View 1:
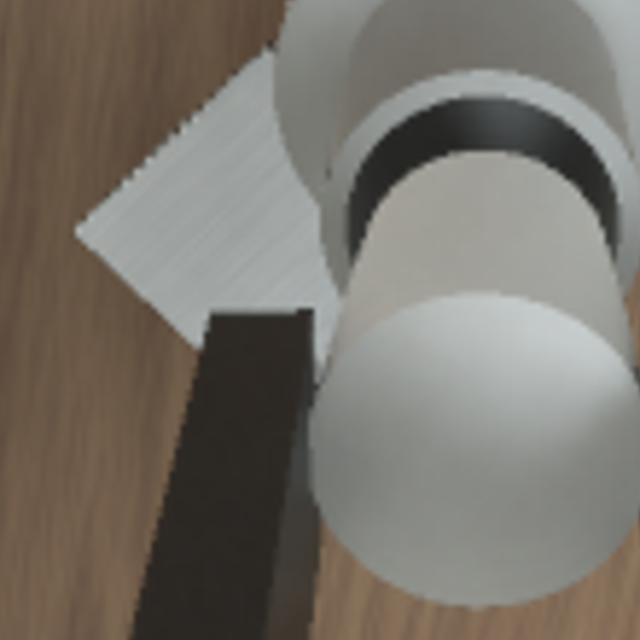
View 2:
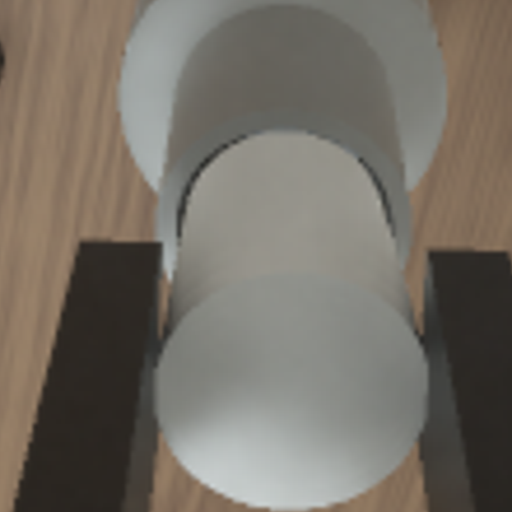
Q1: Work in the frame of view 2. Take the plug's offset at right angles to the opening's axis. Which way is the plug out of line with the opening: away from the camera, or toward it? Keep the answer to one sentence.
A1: It is out of line toward the camera.
